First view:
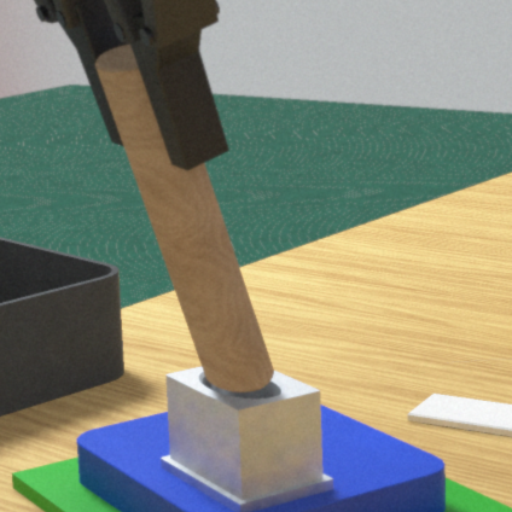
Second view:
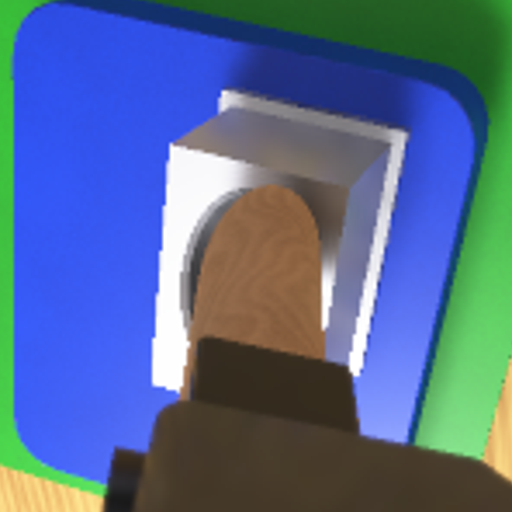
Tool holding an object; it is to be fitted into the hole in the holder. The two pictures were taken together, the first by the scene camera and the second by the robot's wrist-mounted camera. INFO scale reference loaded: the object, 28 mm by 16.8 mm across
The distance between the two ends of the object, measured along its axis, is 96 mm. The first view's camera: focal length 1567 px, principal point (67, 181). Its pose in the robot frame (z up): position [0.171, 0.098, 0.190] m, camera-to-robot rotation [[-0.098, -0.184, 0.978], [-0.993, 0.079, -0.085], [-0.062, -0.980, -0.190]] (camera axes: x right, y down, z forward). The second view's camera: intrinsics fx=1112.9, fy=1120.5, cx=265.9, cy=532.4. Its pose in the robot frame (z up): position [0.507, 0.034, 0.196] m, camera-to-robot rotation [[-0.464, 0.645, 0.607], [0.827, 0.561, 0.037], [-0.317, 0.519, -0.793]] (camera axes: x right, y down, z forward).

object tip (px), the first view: (239, 373)
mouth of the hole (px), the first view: (241, 382)
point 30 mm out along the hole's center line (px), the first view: (236, 279)
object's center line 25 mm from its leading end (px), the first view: (212, 294)
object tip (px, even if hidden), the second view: (258, 279)
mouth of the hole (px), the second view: (242, 293)
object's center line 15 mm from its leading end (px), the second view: (255, 325)
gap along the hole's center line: 0.0046 m
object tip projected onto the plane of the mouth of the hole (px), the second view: (268, 268)
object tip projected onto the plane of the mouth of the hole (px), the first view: (240, 389)
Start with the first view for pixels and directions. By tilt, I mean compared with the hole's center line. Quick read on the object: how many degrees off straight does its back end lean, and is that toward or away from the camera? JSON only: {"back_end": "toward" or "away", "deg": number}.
{"back_end": "toward", "deg": 9}
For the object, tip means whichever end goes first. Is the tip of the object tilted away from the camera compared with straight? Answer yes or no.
yes
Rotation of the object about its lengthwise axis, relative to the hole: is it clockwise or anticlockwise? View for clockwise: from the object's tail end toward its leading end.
clockwise
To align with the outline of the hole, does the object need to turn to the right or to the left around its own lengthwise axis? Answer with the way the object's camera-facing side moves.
right
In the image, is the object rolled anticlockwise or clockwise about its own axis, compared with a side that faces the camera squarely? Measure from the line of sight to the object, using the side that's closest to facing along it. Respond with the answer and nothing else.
anticlockwise
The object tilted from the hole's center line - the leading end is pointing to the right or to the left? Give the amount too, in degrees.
15° right
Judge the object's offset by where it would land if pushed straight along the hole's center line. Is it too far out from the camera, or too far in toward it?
Too far in toward the camera, 5.9 mm.
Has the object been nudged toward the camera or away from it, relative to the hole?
Toward it
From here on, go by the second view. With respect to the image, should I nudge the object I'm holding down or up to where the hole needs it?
down
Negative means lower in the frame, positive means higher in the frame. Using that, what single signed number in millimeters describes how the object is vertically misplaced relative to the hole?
+4.3 mm
